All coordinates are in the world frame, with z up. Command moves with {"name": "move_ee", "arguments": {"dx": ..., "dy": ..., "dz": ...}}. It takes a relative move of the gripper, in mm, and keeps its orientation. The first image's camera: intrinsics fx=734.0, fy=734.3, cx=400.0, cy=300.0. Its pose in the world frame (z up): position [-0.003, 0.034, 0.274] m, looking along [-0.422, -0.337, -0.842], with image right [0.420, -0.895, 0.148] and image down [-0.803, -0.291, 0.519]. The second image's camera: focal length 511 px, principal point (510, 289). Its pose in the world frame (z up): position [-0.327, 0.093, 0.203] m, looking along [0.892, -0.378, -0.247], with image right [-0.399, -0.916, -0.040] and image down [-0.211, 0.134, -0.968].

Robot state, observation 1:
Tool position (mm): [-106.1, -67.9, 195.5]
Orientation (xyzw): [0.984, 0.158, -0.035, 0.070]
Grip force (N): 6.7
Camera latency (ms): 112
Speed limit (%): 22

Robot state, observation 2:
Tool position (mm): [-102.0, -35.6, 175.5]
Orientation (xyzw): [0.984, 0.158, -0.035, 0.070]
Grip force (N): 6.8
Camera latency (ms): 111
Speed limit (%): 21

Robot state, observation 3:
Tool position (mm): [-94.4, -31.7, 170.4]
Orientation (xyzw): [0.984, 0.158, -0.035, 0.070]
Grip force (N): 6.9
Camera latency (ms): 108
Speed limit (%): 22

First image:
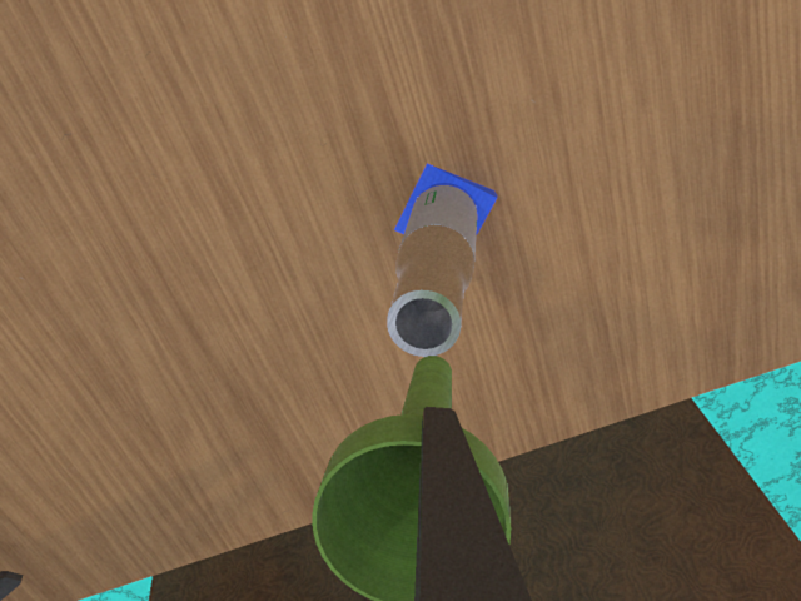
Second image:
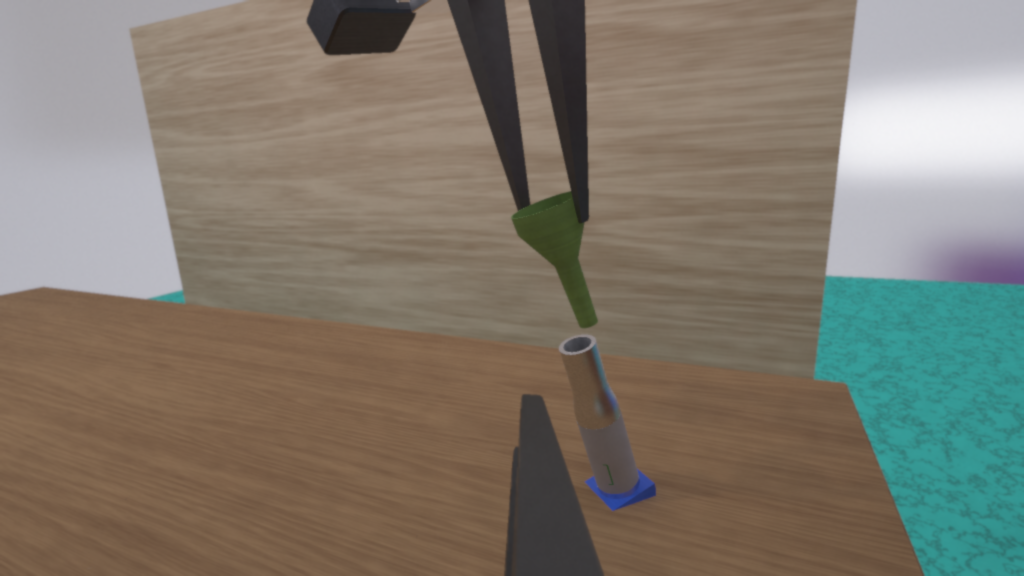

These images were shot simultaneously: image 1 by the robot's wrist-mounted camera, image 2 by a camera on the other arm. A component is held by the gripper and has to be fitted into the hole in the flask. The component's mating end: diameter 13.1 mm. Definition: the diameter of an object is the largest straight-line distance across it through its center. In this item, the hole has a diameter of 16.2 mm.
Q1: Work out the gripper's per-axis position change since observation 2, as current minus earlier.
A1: [7.6, 3.9, -5.1]
